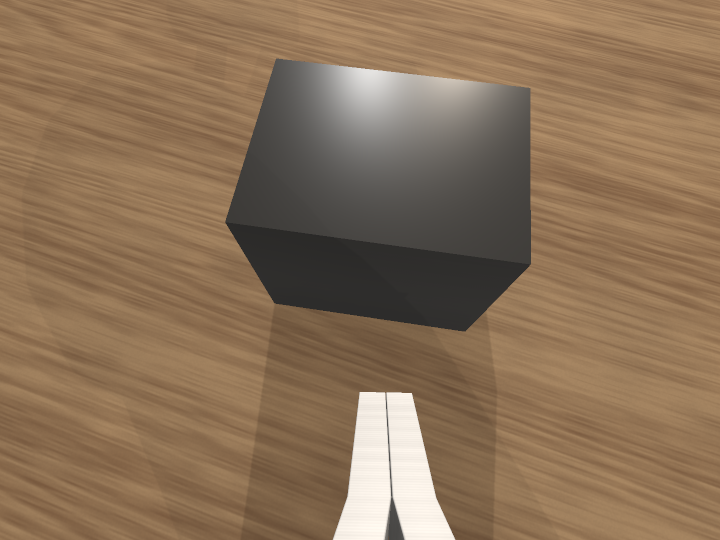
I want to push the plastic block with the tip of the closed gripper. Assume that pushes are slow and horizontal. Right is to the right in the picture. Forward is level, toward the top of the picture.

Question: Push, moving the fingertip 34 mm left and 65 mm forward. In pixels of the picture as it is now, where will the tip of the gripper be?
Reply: (272, 199)

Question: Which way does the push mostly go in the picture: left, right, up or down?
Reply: up

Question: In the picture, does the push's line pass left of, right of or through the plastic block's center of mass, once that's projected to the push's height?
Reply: Left of it

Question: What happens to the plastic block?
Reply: It slides, and turns clockwise by about 25° (seen from above).

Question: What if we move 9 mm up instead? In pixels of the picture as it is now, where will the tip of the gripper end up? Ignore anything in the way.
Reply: (386, 413)

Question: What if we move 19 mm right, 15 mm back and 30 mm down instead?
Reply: (441, 472)
